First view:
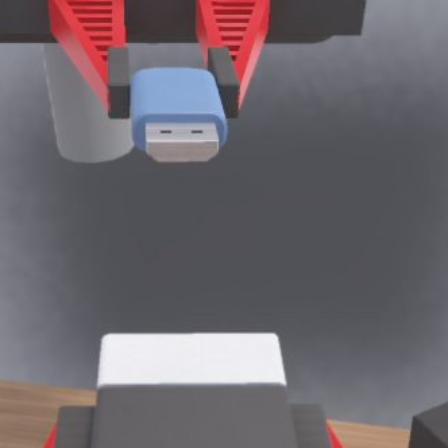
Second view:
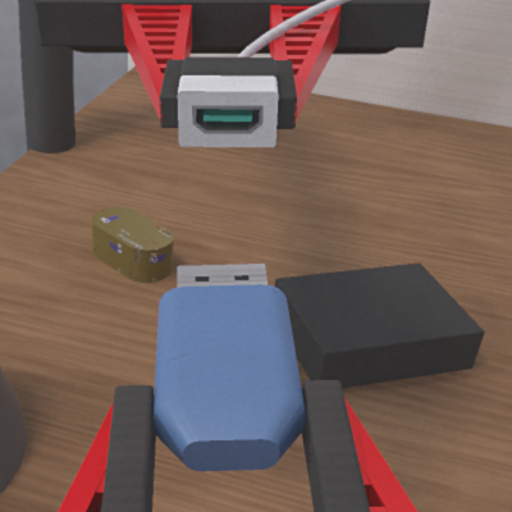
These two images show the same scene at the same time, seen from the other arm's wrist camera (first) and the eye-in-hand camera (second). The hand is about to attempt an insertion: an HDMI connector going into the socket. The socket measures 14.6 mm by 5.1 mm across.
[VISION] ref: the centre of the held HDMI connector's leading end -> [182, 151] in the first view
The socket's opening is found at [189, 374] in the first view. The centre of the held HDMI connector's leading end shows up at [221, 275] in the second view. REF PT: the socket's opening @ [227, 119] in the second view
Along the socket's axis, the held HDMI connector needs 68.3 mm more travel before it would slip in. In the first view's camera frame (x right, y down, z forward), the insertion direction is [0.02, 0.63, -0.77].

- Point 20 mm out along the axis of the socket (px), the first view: [186, 292]
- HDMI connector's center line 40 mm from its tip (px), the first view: [171, 80]
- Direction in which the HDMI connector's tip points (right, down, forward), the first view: [0.07, 0.63, -0.77]
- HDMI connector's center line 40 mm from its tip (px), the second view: [231, 453]
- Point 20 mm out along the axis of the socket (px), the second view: [226, 157]
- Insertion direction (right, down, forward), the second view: [0.03, -0.62, 0.78]
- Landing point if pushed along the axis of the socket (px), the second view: [227, 113]
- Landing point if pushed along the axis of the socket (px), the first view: [190, 365]

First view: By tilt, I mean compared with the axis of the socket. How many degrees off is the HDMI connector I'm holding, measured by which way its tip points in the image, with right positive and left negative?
3°

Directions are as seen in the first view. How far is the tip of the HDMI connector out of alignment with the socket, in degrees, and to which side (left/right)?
3 degrees, right

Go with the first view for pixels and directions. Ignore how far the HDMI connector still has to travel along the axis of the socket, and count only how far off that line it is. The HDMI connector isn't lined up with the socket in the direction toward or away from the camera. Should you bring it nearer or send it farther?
Farther

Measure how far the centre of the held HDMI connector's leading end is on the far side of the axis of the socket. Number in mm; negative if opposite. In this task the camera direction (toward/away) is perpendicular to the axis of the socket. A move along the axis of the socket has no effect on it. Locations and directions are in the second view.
-1.5

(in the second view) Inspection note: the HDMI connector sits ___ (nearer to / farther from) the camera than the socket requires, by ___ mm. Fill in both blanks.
Nearer to, 1.5 mm
